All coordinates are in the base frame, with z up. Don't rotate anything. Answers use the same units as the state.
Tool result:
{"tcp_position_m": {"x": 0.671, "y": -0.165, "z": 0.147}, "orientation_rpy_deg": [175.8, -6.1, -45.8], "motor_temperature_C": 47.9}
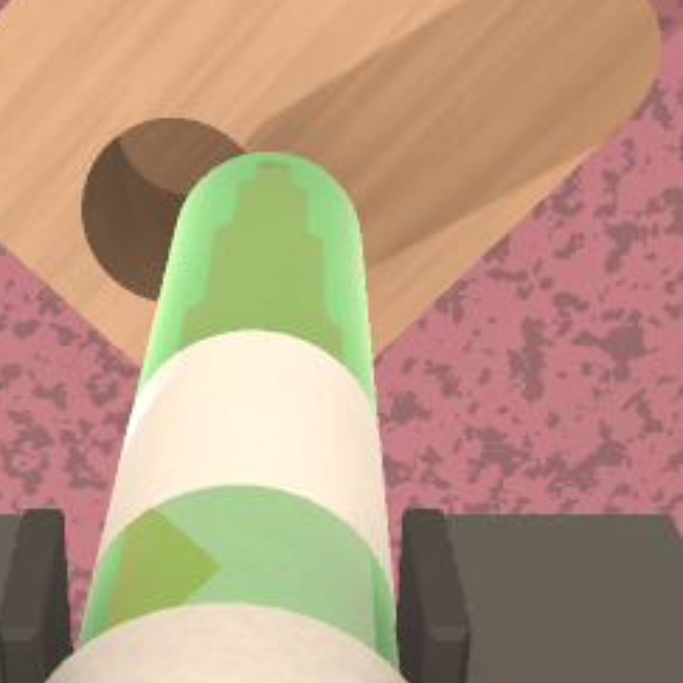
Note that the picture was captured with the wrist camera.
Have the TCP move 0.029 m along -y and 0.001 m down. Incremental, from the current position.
{"x": 0.000, "y": -0.029, "z": -0.001}
